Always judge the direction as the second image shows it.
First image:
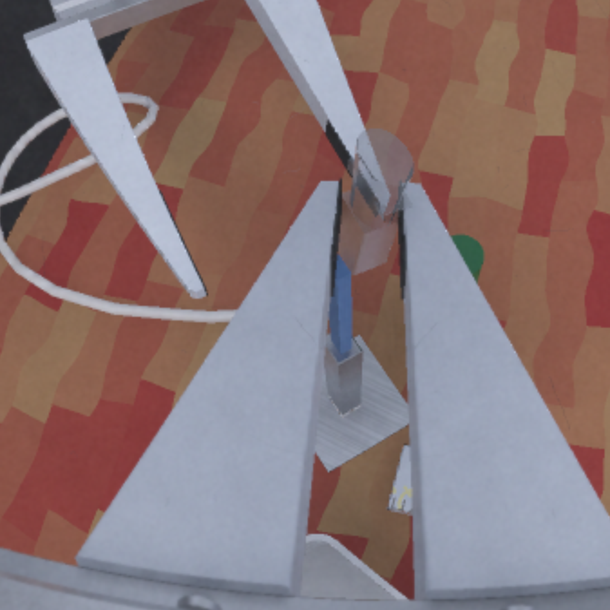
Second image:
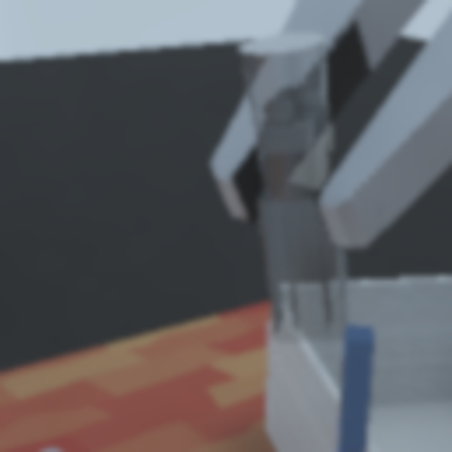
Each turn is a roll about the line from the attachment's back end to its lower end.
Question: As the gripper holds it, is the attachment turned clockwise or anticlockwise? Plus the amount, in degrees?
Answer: 30° anticlockwise
